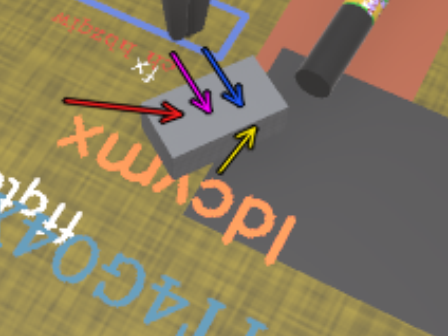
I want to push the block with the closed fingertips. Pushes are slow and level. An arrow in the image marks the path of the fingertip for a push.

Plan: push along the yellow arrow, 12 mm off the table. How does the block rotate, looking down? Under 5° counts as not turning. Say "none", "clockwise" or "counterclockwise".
counterclockwise
